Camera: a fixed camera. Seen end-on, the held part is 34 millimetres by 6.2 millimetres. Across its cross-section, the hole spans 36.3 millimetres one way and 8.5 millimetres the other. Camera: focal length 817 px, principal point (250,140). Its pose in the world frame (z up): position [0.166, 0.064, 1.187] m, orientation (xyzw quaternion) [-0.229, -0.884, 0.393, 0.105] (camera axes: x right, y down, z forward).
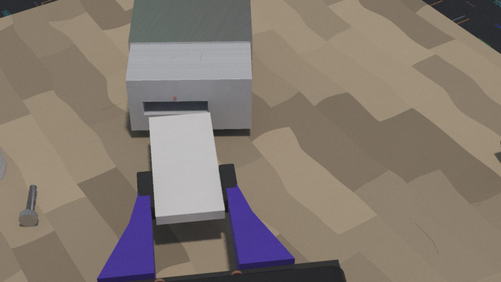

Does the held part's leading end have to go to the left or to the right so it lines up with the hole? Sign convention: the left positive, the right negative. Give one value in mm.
2.6
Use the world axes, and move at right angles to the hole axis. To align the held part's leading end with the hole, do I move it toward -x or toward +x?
+x
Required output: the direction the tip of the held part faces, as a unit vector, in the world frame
[-0.37, -0.93, 0.00]
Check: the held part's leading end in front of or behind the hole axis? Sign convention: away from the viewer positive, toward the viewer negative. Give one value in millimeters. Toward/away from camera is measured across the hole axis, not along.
0.5
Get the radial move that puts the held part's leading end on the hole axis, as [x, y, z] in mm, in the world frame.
[2.3, -1.2, 0.8]
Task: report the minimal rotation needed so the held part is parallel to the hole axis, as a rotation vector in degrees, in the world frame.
[0, 0, -6]
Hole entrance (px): (175,107)
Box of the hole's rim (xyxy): [142, 101, 208, 114]
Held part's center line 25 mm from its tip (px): (183,148)
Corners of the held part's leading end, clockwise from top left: (148,117), (209,112), (210,120), (149,125)
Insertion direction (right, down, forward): [-0.03, -0.67, 0.74]
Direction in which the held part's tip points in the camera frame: [-0.13, -0.67, 0.73]
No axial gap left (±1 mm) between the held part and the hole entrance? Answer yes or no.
No
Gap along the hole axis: 8.7 mm
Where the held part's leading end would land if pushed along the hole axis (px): (180,108)
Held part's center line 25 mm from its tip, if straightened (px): (178,149)
